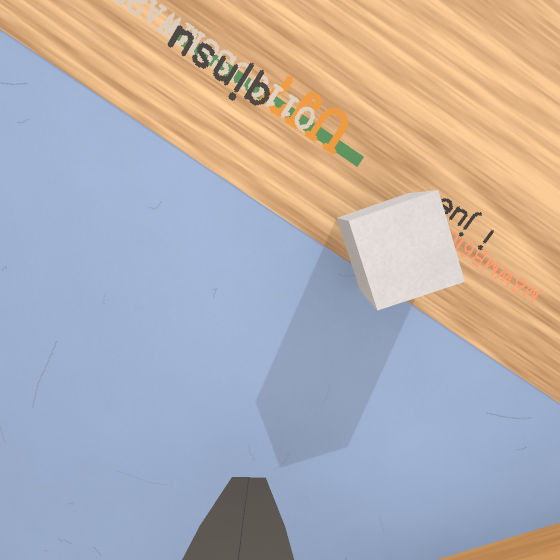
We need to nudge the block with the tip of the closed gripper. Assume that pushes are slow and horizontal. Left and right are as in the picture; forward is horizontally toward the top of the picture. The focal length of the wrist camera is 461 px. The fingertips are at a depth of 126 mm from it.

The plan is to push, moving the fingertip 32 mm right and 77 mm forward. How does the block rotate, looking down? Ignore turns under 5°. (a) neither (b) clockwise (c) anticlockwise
b

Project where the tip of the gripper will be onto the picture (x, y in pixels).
[374, 205]

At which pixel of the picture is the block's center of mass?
[394, 246]
